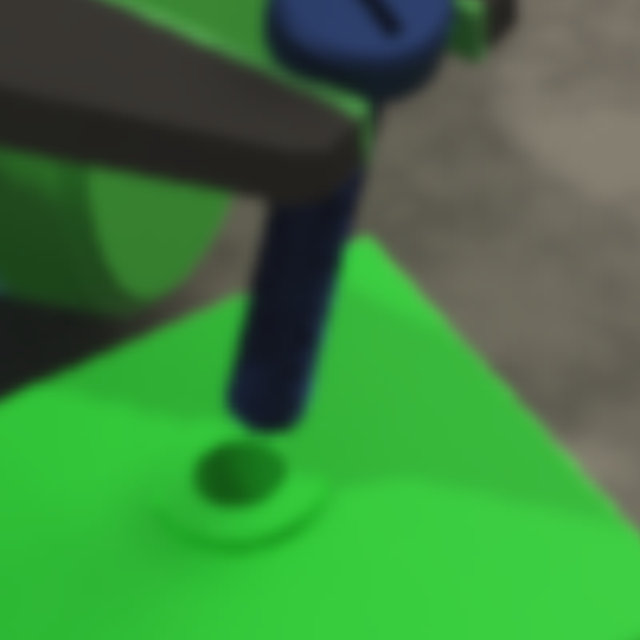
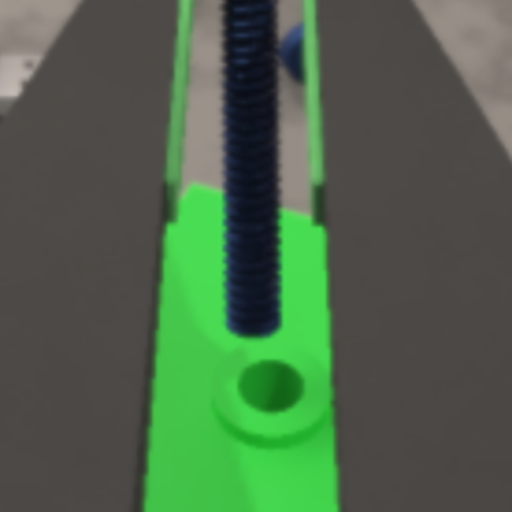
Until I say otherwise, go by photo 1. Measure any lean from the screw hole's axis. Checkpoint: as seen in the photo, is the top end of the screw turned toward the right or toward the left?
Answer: right
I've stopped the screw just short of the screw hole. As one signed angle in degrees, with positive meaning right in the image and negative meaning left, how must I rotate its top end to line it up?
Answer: -11.5°
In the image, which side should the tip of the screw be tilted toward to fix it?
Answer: Right
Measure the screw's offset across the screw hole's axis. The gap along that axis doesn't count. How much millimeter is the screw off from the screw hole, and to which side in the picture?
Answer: 2 mm to the right
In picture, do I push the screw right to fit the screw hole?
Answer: No
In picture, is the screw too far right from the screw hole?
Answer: Yes
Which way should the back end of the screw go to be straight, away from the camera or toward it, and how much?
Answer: Away from the camera, 10.3 degrees.
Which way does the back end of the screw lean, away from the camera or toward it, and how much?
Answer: Toward the camera, 10.3 degrees.
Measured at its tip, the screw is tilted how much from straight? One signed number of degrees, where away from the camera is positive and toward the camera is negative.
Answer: +10.3°
